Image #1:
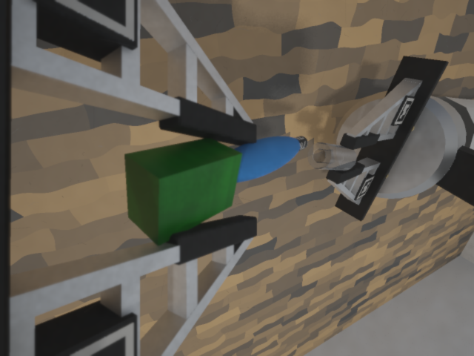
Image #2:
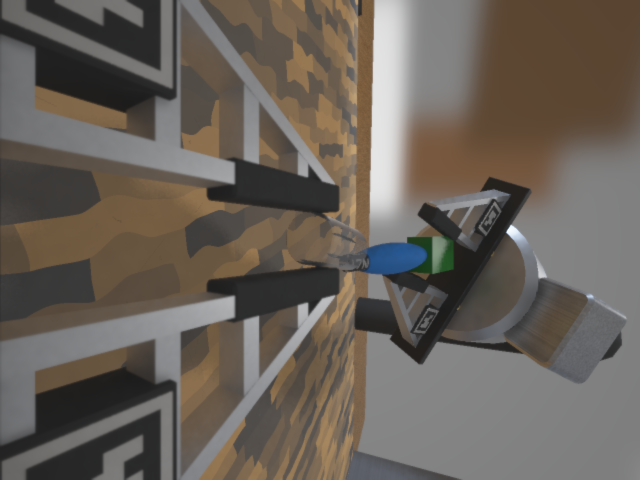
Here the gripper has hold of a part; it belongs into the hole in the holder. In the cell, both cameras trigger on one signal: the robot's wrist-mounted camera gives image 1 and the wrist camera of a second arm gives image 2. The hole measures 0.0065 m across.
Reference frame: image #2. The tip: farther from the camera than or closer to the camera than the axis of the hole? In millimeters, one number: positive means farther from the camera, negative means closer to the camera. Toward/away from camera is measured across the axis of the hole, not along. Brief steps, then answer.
Image #2: tip at (345, 263), hole at (346, 248)
Image #1: tip at (301, 142), hole at (319, 155)
Let g be the gap along the axis, d the offset away from image #2's camera, and s the offset downward in image #2
s ≈ 4.6 mm
In image #2 it looks 1.0 mm out along the axis: 0.38 g - 0.92 d + 0.06 s = 1.0
In image #1 it looks 8.2 mm out along the axis: 0.55 g + 0.83 d - 0.11 s = 8.2
Solving: g = 10.5 mm, d = 3.5 mm
So: 3.5

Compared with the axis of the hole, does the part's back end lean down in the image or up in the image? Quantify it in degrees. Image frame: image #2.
up, 12 degrees

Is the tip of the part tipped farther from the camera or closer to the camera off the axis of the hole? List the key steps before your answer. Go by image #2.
Tip at (345, 263)
50 mm back along its center line: (416, 255)
If it were straight, that would be at (384, 270)
The difference has a component of 28.7 px closer to the camera
At about 2.21 px/mm, that's 28.7 / 2.21 = 13.0 mm
Its back end leans asin(13.0 / 50) = 15° that way, so its tip points farther from the camera
So: farther

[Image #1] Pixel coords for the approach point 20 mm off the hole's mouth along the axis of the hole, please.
(291, 152)

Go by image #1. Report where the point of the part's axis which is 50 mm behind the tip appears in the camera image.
(227, 169)

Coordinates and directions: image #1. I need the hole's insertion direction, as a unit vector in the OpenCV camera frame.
[0.79, 0.00, 0.61]

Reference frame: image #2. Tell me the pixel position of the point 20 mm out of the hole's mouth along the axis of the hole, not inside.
(367, 255)

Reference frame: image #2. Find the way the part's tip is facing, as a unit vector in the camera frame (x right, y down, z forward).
[-0.69, 0.02, -0.72]

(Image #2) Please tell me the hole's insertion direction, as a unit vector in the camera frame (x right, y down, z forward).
[-0.44, -0.13, -0.89]

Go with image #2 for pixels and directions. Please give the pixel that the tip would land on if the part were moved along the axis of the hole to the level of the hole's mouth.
(332, 261)

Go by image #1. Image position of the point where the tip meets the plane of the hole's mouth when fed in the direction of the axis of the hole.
(315, 144)
